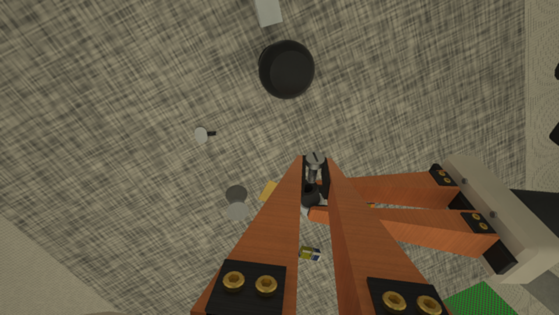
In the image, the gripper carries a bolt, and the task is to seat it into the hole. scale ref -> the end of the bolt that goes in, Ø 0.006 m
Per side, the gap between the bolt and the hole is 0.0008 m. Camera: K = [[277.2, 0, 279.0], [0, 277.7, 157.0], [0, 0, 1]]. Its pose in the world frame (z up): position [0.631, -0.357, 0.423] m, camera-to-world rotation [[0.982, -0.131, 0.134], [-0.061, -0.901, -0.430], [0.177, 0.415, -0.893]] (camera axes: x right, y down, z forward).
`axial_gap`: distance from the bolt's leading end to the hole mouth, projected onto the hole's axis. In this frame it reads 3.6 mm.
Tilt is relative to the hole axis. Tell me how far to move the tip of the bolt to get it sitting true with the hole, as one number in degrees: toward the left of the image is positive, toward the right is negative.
-14°

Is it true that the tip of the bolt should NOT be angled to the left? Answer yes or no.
yes

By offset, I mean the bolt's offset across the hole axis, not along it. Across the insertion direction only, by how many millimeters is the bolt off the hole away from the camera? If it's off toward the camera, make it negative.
+2.1 mm

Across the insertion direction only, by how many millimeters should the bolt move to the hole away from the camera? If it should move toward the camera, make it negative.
-2.1 mm
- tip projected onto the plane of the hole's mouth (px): (312, 183)
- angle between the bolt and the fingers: 61°
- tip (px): (311, 179)
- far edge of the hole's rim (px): (306, 183)

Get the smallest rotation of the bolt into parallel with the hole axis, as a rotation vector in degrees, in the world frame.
[-9, -6, 12]

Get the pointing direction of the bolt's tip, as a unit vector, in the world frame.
[0.00, -0.91, -0.42]

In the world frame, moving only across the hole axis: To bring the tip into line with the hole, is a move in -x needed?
yes

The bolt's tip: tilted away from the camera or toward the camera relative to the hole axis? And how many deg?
away, 9°

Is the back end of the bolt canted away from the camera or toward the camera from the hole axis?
toward
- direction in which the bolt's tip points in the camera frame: [-0.01, 0.64, 0.77]
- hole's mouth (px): (307, 187)
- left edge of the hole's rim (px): (301, 188)

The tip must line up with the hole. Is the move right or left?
left

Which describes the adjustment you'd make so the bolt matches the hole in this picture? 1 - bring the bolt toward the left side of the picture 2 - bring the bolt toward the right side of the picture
1
